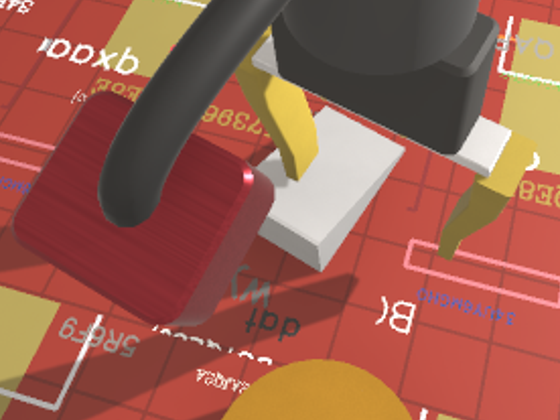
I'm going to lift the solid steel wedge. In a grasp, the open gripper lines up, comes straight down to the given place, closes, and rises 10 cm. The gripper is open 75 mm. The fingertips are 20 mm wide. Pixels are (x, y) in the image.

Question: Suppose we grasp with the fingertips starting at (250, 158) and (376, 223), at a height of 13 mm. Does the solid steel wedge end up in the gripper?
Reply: Yes
